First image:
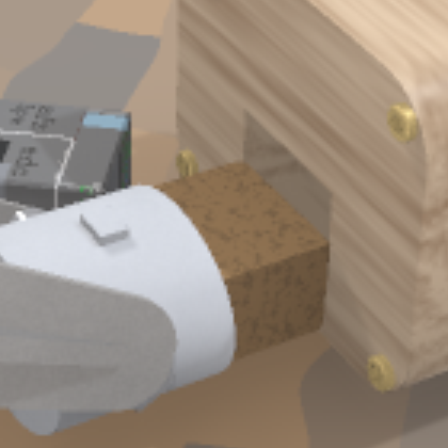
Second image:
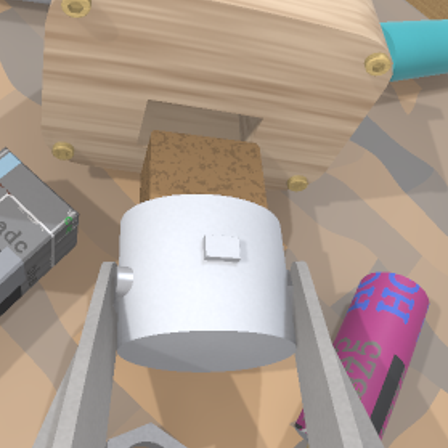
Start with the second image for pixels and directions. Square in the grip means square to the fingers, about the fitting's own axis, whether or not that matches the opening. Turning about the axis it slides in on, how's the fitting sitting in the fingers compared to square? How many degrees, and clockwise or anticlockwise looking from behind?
13.7 degrees clockwise

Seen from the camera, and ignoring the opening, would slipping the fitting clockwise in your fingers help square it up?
No

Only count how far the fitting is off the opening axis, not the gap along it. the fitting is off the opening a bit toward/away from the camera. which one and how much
away, 7.8 mm

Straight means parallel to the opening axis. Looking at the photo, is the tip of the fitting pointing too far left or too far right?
It's pointing too far left.

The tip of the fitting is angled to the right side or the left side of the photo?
It is angled to the left side.
